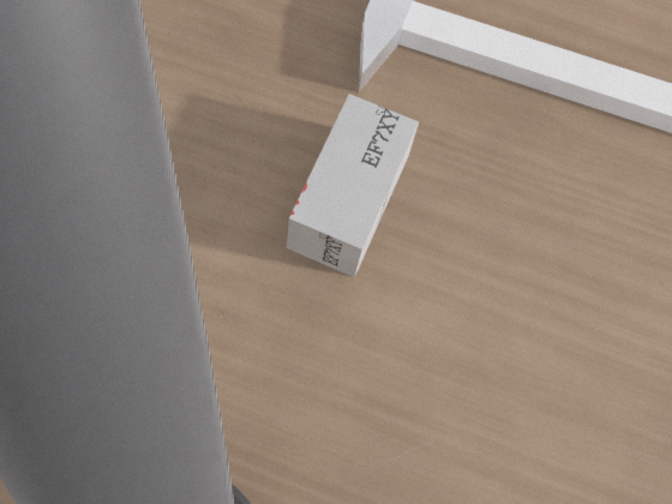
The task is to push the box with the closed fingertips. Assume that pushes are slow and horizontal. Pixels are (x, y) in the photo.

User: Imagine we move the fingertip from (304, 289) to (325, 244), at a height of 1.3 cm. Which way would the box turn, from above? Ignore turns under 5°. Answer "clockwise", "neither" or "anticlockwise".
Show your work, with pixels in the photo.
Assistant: In the photo, it goes mostly up.
The center of mass is at (351, 185). Projected to the push's height, it's at (350, 190).
The push's line passes through the center of mass.
Pushing up, through the center of mass, slides it with almost no turn.
Answer: neither
